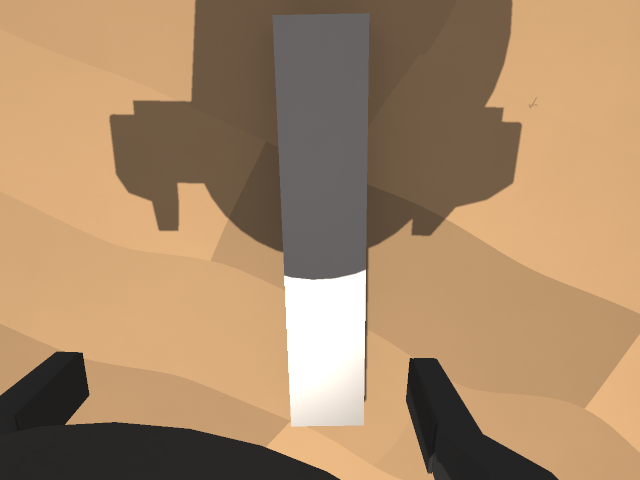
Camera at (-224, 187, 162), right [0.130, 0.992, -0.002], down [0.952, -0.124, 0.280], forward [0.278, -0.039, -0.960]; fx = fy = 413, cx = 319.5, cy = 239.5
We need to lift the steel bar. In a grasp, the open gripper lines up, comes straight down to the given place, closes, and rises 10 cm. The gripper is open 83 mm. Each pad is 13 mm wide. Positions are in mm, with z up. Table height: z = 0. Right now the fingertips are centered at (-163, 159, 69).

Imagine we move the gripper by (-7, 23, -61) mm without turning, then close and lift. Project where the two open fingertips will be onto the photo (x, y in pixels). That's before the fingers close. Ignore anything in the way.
(222, 260) and (432, 264)

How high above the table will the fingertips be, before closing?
7 mm

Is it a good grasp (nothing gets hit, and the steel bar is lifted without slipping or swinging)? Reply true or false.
true

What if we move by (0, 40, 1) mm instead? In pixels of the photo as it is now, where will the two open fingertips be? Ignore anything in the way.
(237, 359) and (566, 364)

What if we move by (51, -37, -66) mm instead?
(119, 395) and (303, 398)

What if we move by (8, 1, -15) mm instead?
(124, 366) and (402, 371)

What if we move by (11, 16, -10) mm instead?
(170, 379) and (457, 384)

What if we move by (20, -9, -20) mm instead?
(111, 394) and (372, 398)
